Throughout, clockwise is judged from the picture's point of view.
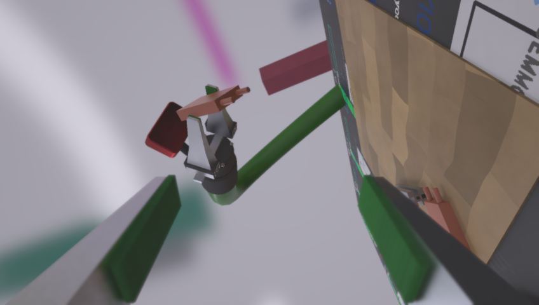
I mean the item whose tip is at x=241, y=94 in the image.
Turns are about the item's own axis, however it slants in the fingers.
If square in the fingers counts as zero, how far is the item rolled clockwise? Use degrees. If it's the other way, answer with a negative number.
23
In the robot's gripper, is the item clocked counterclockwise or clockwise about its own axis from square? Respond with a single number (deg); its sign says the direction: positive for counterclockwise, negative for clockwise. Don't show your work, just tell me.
-23
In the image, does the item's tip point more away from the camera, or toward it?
Toward
